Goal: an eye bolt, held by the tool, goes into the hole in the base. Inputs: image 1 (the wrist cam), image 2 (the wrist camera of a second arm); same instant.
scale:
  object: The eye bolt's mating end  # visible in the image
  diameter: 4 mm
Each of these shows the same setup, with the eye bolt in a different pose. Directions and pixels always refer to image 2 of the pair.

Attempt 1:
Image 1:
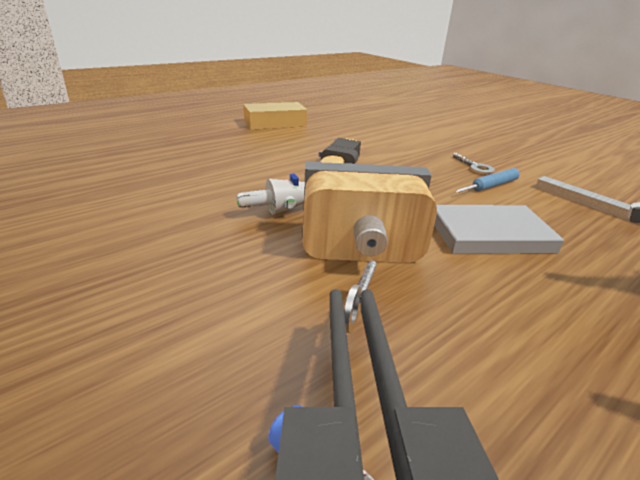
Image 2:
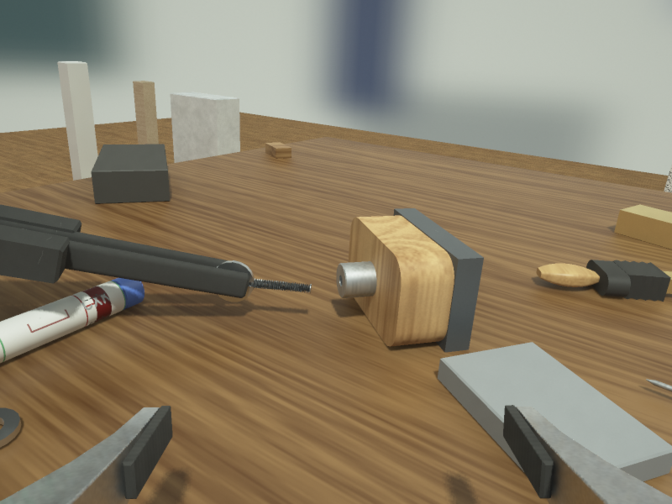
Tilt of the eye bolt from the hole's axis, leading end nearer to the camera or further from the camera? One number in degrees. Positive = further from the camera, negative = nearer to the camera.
-17
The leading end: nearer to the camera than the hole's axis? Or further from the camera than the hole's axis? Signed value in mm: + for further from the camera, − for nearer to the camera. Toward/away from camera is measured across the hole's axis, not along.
+1.9
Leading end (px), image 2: [311, 288]
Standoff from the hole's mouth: 12.0 mm

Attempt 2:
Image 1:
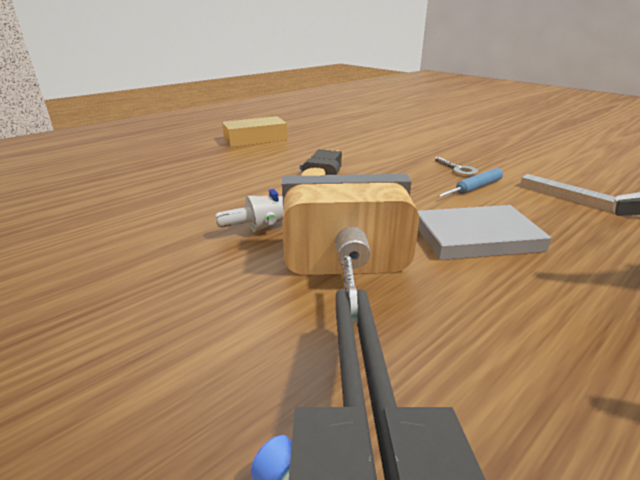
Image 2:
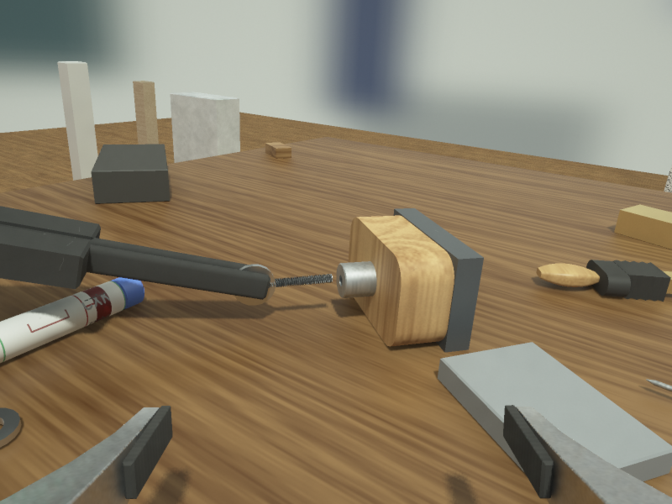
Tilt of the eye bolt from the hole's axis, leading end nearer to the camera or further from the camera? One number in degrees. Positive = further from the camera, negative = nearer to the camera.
-3
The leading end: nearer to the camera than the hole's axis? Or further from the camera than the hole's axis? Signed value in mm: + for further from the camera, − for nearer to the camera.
+3.1
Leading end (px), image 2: [331, 278]
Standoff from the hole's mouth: 2.9 mm

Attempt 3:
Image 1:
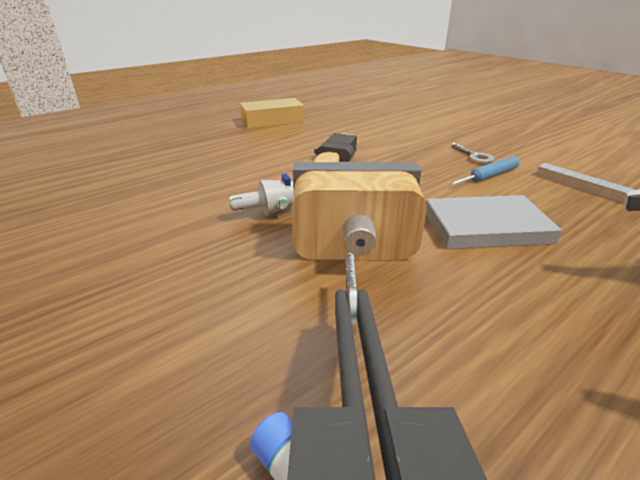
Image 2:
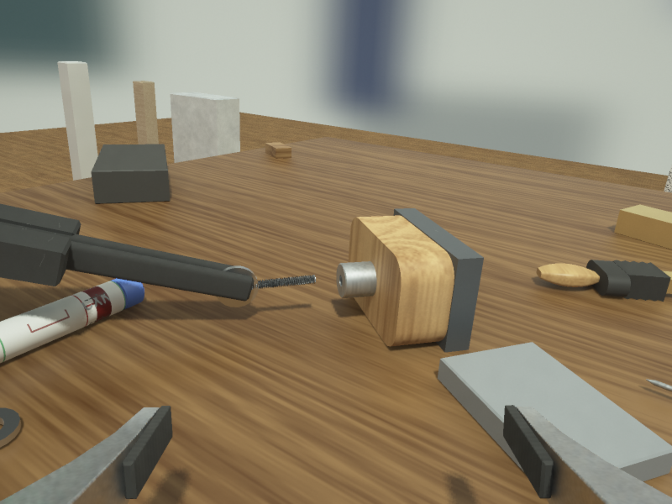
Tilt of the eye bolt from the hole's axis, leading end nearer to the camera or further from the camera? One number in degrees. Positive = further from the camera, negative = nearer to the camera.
-3
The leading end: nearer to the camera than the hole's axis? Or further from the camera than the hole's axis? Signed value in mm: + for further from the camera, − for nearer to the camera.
+4.8
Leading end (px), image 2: [314, 279]
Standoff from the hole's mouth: 9.5 mm
